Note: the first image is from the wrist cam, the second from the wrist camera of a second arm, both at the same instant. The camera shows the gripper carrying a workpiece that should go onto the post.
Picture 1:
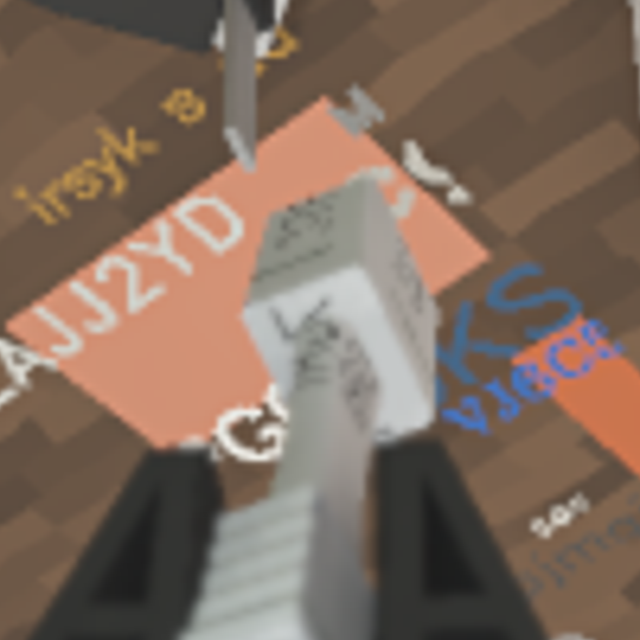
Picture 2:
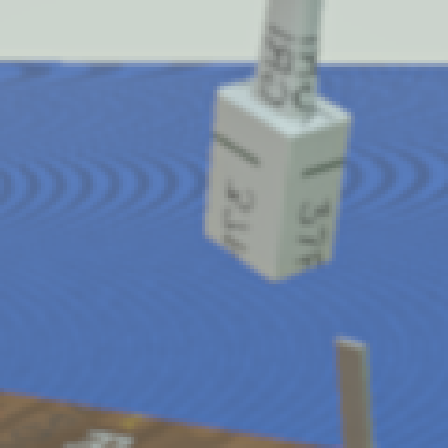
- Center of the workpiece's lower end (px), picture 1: [353, 264]
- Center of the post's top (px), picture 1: [240, 150]
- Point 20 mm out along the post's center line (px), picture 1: [240, 299]
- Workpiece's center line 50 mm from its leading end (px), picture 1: [306, 586]
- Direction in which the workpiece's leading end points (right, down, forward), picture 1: [-0.02, -0.28, 0.96]
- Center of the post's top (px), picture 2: [350, 342]
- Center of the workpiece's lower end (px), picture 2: [267, 247]
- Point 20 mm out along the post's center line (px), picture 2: [339, 189]
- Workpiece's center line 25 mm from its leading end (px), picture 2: [288, 61]
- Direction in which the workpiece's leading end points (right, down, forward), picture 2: [-0.06, 0.80, 0.60]
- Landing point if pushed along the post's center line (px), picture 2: [276, 351]
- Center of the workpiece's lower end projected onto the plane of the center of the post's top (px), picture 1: [345, 165]
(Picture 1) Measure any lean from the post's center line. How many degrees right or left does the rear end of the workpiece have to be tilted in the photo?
6° right.
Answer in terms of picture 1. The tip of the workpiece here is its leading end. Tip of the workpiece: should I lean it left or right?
Left.
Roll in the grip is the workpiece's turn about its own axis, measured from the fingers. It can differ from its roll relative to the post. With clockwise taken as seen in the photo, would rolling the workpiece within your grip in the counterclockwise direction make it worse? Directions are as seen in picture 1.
Yes
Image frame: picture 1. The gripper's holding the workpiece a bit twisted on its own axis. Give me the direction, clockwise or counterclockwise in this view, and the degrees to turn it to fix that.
Clockwise, 20°
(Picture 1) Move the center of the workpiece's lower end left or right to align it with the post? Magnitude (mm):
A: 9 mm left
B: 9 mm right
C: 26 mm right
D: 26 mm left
A
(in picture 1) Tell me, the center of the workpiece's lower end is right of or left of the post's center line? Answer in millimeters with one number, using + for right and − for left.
9
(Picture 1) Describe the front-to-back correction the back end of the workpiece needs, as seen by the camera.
Leaning away from the camera
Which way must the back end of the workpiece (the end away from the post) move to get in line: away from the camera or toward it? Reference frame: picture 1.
Away from the camera
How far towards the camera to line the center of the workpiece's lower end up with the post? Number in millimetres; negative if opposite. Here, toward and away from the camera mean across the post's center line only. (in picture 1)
2
